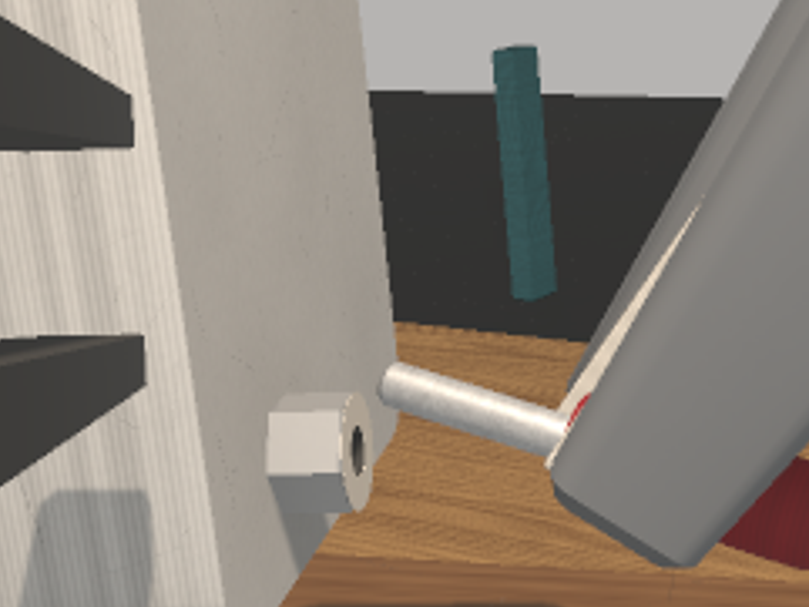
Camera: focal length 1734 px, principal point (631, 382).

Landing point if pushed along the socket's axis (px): (351, 383)
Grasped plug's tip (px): (385, 381)
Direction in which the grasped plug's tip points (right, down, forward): [-0.92, -0.28, 0.26]
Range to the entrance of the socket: 15.3 cm
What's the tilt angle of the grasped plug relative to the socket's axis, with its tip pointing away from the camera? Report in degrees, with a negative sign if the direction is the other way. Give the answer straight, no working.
10
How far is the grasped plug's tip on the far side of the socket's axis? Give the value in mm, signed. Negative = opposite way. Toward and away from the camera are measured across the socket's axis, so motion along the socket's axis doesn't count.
-1
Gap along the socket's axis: 3 mm
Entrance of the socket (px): (357, 451)
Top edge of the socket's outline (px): (356, 425)
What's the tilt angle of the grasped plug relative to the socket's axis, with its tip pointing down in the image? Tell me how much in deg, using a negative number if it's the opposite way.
-18
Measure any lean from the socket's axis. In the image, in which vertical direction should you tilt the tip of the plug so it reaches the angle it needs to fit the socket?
Down
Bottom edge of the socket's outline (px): (358, 476)
